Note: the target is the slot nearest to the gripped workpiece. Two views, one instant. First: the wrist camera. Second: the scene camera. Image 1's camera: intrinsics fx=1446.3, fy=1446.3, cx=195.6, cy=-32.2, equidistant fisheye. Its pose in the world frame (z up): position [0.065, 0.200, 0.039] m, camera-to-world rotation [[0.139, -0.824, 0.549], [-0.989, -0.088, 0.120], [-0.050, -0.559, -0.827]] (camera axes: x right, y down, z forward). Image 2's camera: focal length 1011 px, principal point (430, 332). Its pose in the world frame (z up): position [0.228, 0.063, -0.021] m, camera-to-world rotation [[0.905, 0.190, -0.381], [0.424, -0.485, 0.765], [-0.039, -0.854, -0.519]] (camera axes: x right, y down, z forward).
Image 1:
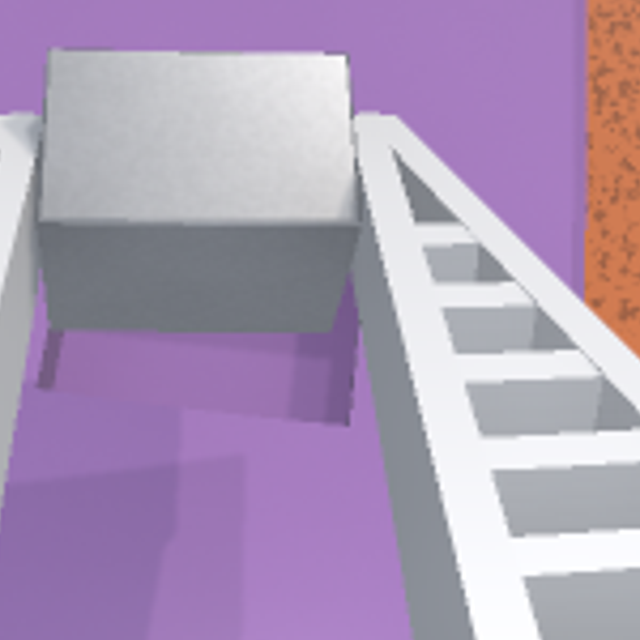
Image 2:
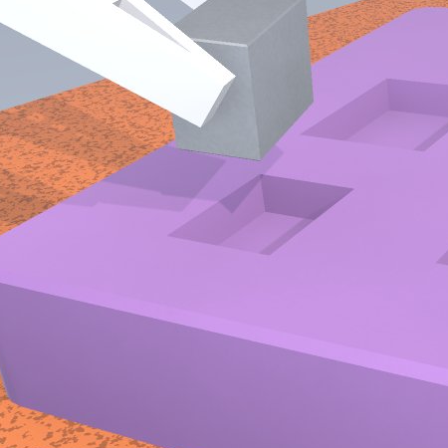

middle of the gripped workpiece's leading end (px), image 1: (189, 252)
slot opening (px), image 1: (206, 304)
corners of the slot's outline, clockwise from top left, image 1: (75, 189), (369, 219), (349, 426), (36, 388)
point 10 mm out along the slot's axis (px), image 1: (202, 268)
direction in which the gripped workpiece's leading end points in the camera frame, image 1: [-0.04, 0.61, 0.79]
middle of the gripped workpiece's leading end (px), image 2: (248, 125)
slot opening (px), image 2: (264, 211)
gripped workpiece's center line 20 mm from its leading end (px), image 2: (236, 22)
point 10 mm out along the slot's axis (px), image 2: (257, 163)
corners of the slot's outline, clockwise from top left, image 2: (166, 235), (260, 174), (354, 188), (269, 255)
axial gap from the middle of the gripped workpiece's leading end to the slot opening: 17.2 mm
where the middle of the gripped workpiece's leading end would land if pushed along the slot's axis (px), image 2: (259, 209)
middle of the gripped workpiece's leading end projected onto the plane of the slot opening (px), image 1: (198, 316)
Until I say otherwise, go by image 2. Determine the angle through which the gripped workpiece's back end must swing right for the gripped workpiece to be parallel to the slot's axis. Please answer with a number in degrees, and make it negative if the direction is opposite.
-1
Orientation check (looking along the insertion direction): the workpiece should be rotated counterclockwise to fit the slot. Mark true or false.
False
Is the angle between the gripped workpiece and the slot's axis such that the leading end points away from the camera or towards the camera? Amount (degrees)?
away, 6°
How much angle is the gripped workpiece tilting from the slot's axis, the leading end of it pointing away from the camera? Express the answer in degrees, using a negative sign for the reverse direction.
6
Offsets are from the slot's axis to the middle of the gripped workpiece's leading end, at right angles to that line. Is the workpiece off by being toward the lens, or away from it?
Away from the lens, 1.4 mm.
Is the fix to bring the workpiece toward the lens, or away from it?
Toward the lens, 1.4 mm.
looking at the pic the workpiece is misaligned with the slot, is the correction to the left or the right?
to the right
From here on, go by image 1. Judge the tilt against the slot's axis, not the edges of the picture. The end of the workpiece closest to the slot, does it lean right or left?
It leans left.
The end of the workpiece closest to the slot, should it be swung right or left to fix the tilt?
It should be swung right.
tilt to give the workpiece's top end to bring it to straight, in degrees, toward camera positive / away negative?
+3°
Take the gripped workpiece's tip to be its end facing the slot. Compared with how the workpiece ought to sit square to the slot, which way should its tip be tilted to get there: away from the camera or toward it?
Away from the camera
